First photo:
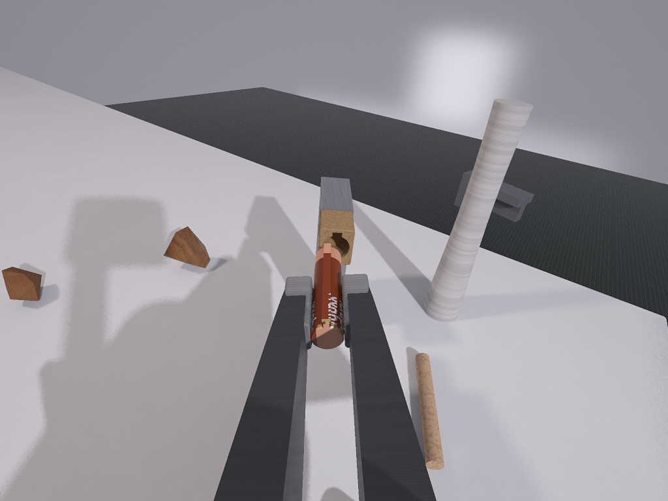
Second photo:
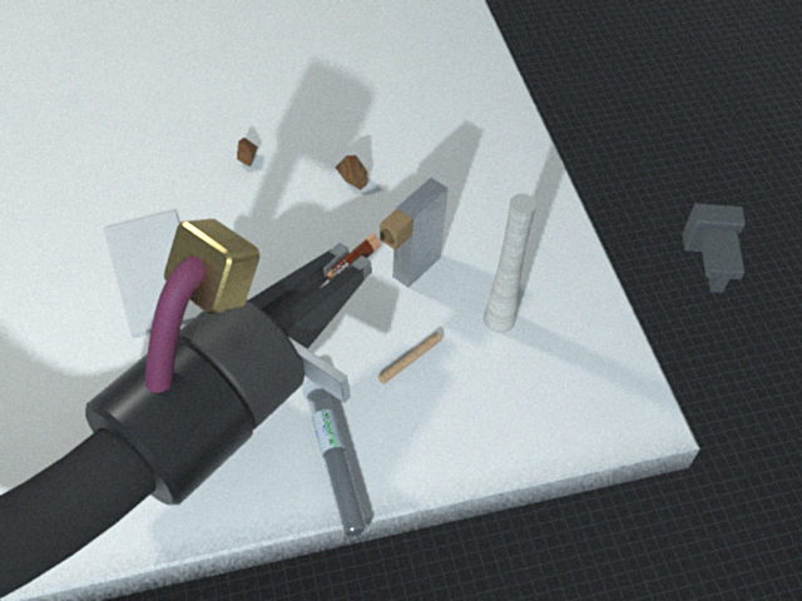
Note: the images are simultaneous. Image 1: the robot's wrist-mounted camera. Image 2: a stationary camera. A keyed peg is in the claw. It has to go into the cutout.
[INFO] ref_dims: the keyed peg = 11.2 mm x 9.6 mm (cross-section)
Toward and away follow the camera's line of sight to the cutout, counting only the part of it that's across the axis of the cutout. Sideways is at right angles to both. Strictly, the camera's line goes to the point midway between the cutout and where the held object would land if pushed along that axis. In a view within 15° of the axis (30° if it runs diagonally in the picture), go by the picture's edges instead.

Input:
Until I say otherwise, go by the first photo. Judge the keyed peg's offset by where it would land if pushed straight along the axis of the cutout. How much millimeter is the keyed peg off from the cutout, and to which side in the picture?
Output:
3.0 mm to the left
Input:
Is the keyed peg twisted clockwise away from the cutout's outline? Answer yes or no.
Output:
No
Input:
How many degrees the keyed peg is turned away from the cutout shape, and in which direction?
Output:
7° counterclockwise
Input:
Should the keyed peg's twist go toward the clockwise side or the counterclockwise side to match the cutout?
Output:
clockwise
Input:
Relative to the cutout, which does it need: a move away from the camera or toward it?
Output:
away
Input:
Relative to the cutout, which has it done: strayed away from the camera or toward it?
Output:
toward
